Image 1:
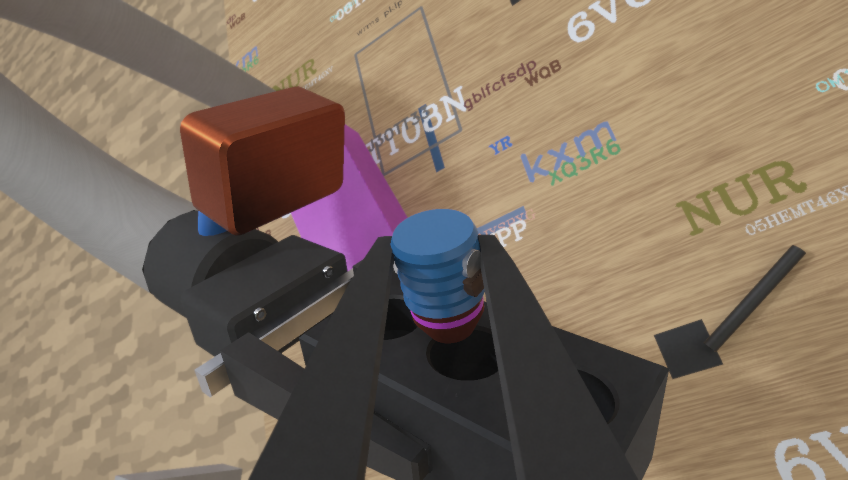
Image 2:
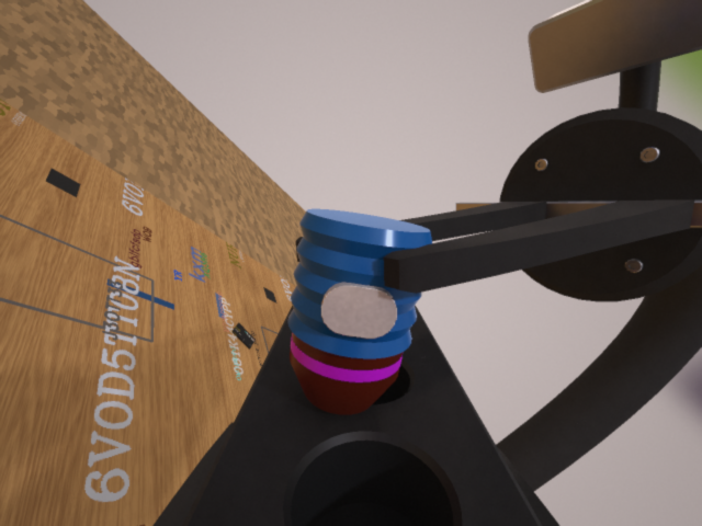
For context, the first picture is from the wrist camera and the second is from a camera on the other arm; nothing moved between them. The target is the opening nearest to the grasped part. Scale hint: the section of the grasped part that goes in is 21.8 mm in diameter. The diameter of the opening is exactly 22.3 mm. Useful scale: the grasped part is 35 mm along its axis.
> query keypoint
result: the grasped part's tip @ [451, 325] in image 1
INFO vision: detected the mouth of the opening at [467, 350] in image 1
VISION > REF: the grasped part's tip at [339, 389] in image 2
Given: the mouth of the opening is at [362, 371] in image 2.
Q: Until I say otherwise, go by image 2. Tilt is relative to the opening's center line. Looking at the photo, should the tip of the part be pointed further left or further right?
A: It should be pointed further right.

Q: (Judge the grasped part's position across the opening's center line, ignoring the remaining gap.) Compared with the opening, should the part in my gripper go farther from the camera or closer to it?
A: It should go farther from the camera.

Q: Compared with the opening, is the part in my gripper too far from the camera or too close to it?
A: It's too close to the camera.

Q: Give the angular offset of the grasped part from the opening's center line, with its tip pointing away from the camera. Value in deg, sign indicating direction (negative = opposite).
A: +1
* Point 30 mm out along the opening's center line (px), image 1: [463, 262]
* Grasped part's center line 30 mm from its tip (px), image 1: [435, 246]
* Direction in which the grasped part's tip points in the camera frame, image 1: [0.17, 0.82, 0.55]
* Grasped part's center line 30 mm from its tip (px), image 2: [363, 247]
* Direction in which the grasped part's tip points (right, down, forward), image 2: [-0.16, 0.96, 0.23]
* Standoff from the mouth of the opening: 1.7 mm
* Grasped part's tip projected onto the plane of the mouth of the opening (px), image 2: [339, 396]
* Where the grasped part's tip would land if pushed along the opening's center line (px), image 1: [451, 330]

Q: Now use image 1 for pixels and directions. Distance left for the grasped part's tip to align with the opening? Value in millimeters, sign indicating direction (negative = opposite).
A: -4.5

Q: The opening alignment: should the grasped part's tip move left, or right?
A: Right
